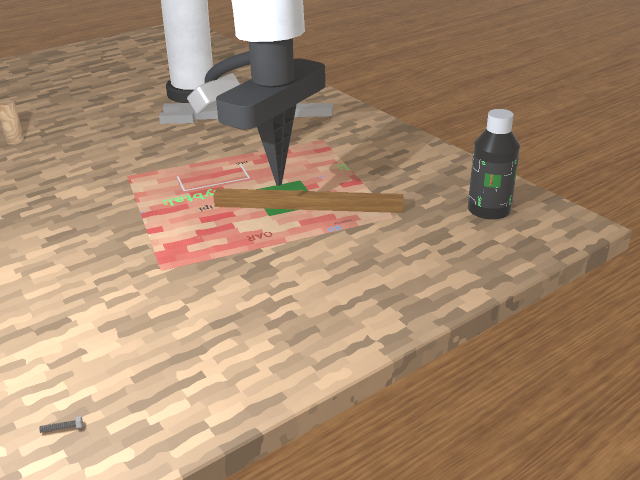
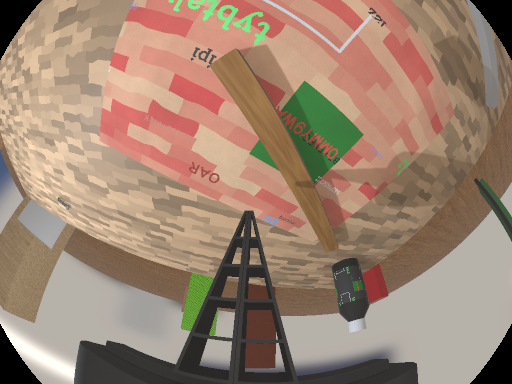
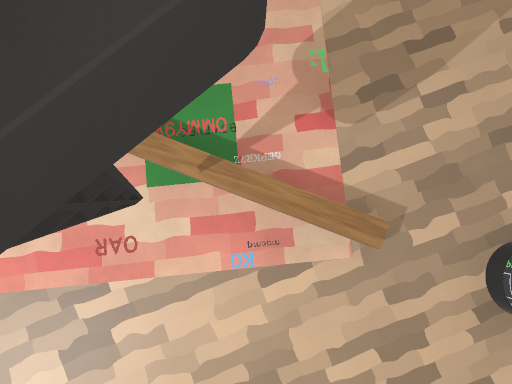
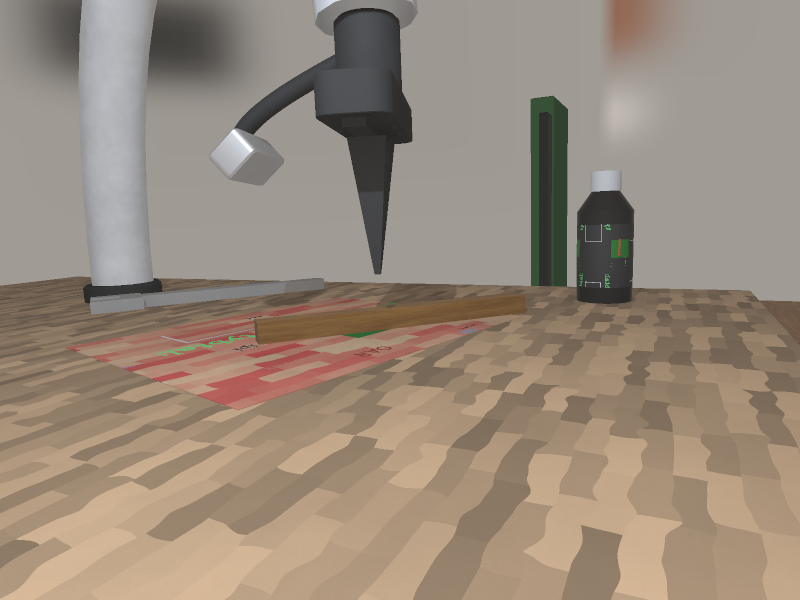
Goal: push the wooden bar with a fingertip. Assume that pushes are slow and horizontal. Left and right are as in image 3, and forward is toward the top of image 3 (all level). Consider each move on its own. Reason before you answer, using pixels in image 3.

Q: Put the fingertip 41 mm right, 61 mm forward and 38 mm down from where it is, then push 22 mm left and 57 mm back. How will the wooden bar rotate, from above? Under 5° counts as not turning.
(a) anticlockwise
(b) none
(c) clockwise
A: Center of mass: (218, 173)
Path: (220, 114) to (187, 196)
Looking along the push, its line passes 14 mm right of the center of mass.
Pushing on the right turns it counterclockwise.
Answer: a

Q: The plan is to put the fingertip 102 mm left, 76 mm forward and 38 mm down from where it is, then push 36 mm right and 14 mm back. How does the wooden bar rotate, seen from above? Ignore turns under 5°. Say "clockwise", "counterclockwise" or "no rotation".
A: Center of mass: (218, 173)
Path: (17, 93) to (67, 112)
Looking along the push, its line passes 1 mm left of the center of mass.
That leaves almost no lever to turn it.
Answer: no rotation

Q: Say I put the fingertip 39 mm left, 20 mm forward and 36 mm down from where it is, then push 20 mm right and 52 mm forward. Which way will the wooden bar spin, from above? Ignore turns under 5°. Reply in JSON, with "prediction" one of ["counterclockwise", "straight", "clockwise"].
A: Center of mass: (218, 173)
Path: (101, 172) to (134, 96)
Looking along the push, its line passes 73 mm left of the center of mass.
Pushing on the left turns it clockwise.
Answer: {"prediction": "clockwise"}

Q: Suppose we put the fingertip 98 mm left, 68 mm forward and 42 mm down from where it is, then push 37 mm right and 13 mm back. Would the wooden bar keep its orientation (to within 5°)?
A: Center of mass: (218, 173)
Path: (24, 106) to (76, 124)
The line of the push goes through the center of mass.
That leaves almost no lever to turn it.
Answer: Yes
